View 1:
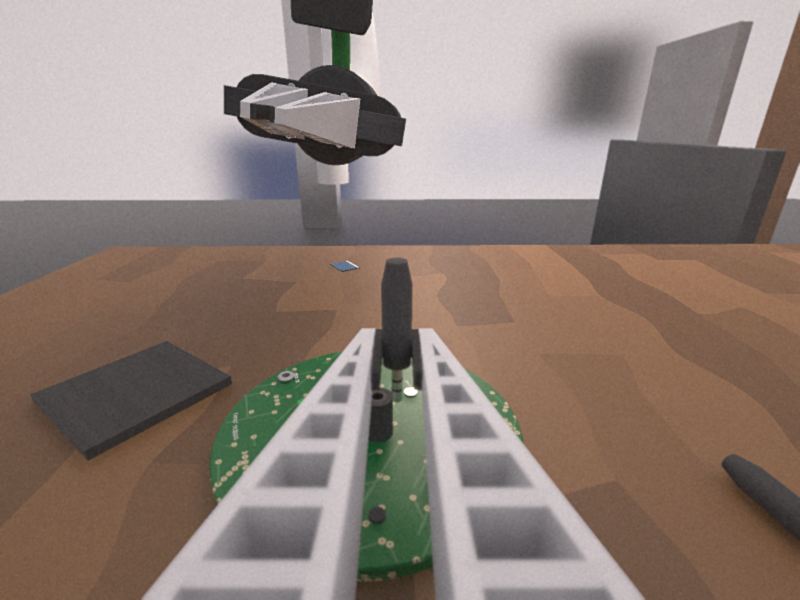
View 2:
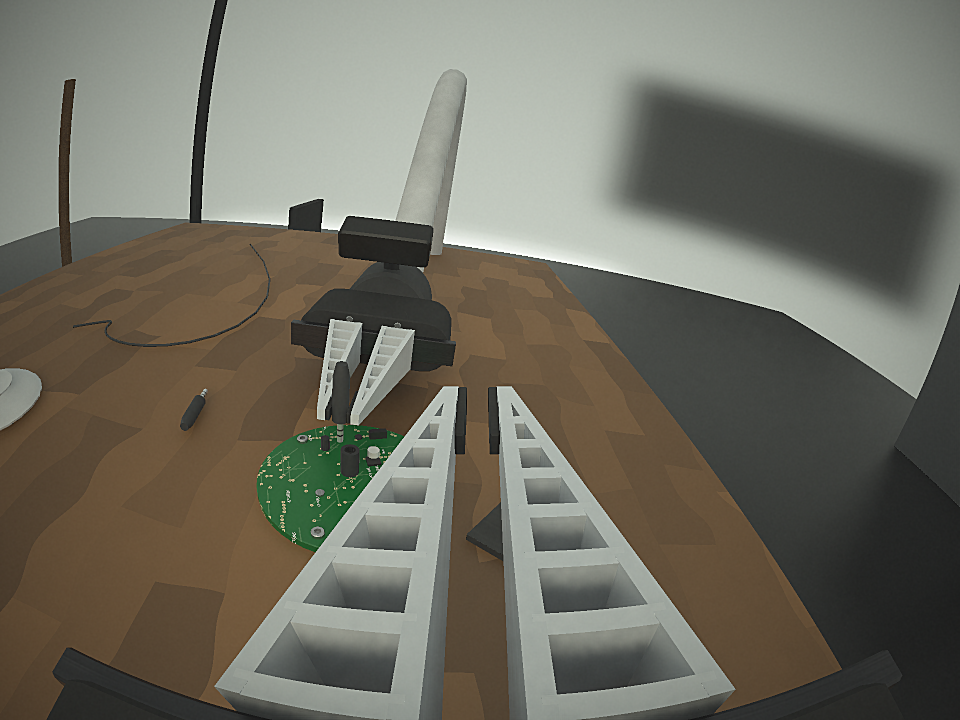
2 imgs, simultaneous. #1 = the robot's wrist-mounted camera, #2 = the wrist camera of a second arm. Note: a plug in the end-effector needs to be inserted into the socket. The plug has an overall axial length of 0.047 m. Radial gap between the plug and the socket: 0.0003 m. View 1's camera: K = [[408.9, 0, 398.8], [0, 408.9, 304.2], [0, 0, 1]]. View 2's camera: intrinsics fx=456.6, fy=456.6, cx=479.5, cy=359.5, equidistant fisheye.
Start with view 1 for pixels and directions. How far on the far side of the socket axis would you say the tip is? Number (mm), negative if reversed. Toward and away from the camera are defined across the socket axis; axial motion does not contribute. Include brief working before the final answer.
View 1: tip at (397, 400), socket at (377, 396)
View 2: tip at (340, 441), socket at (350, 449)
Let g be the gap along the axis, d the offset away from view 1's camera, and s the offset to the right in view 1
s ≈ 6.3 mm
In view 1 it looks -1.4 mm out along the axis: 0.81 g + 0.59 d - 0.02 s = -1.4
In view 2 it looks 4.4 mm out along the axis: 0.8 g - 0.59 d + 0.09 s = 4.4
Solving: g = 1.6 mm, d = -4.3 mm
=> -4.3

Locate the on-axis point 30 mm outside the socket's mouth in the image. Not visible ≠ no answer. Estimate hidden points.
(375, 314)

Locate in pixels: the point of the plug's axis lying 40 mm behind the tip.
(396, 283)

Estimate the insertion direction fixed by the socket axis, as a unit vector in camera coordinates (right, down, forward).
[0.00, 0.92, 0.40]

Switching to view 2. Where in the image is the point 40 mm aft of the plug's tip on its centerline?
(341, 375)

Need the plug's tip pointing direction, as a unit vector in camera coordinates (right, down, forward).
[-0.17, 0.90, 0.40]

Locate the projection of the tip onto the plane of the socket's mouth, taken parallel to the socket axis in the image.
(340, 443)

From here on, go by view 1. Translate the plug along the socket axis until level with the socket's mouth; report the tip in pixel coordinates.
(397, 404)
